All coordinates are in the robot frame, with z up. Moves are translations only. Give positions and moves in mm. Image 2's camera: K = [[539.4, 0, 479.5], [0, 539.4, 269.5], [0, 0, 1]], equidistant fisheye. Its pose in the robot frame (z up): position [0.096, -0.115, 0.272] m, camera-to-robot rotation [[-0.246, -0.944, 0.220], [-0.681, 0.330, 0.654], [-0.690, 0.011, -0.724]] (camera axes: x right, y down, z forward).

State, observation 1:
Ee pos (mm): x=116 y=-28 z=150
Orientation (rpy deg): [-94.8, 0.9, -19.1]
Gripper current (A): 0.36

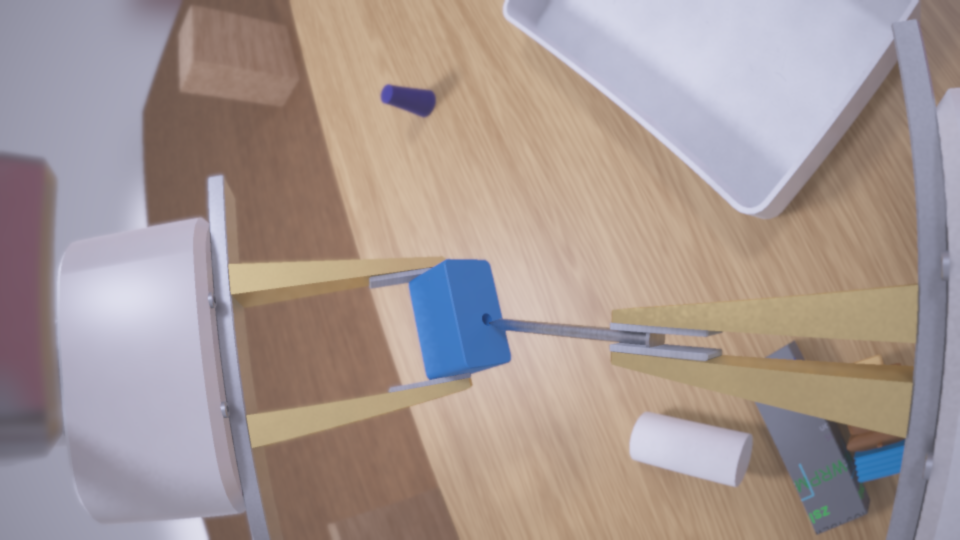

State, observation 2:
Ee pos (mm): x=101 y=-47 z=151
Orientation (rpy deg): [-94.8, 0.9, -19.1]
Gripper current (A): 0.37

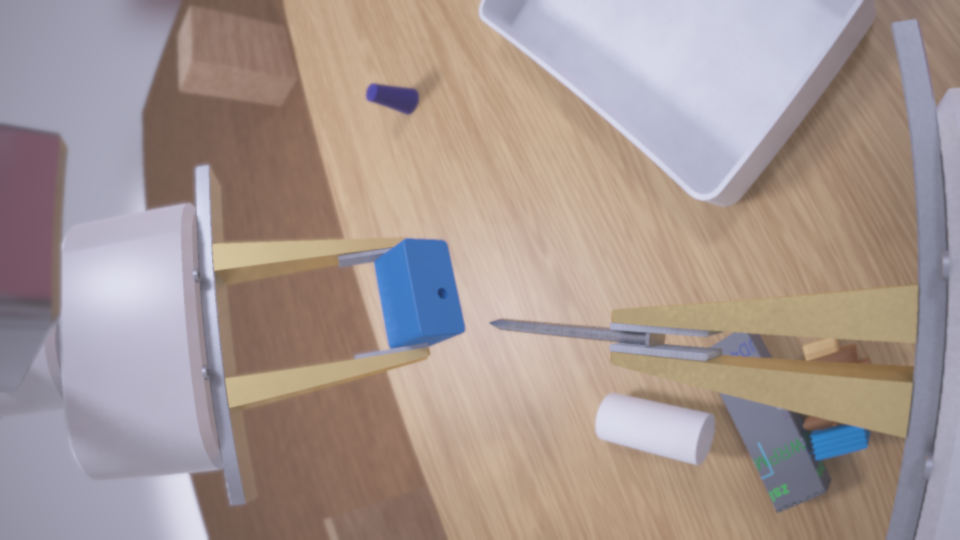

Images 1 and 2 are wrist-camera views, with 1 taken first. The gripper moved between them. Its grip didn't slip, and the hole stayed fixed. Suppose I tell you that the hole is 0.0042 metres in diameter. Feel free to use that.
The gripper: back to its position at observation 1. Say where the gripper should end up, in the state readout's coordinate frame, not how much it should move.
x=116 y=-28 z=150
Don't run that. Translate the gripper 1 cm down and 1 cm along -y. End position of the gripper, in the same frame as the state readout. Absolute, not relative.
x=101 y=-57 z=141
